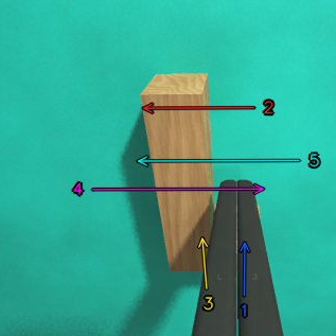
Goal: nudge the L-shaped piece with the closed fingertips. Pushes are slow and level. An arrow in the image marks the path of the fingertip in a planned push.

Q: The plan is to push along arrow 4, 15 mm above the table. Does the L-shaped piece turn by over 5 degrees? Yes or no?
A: Yes

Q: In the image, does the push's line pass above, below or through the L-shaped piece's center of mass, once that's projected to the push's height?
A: Above it

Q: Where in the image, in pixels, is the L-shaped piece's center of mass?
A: (198, 193)

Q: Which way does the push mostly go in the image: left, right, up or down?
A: right

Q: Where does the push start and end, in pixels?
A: From (92, 189) to (263, 189)
